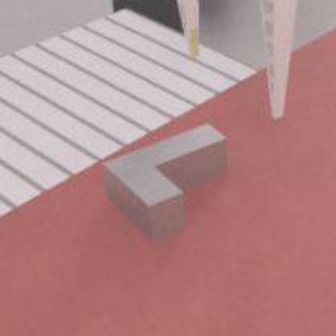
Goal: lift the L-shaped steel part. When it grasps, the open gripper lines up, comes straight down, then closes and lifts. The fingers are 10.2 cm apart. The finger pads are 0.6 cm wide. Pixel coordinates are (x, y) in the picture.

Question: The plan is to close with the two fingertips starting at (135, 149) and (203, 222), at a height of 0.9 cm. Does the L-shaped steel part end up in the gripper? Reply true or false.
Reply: true
